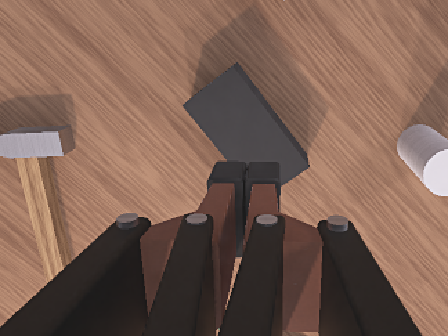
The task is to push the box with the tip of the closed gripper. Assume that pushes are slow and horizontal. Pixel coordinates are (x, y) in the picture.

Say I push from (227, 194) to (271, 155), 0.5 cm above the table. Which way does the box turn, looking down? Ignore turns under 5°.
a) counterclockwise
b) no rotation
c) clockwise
a
